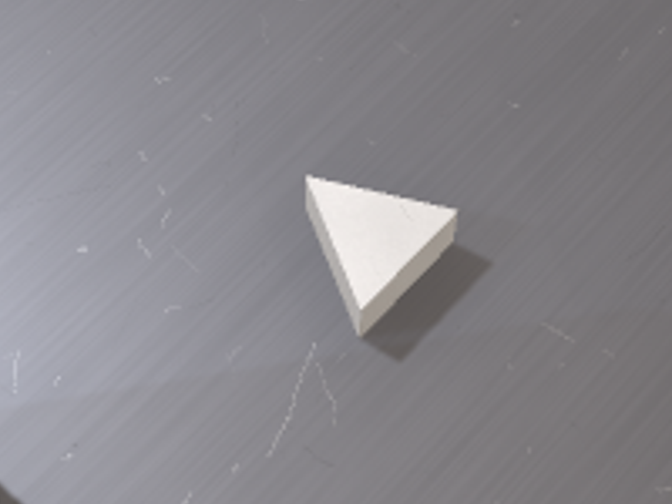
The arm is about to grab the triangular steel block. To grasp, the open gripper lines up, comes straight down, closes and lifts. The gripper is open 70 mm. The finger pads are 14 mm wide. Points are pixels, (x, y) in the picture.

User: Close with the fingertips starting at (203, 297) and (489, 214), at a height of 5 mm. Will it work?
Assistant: Yes
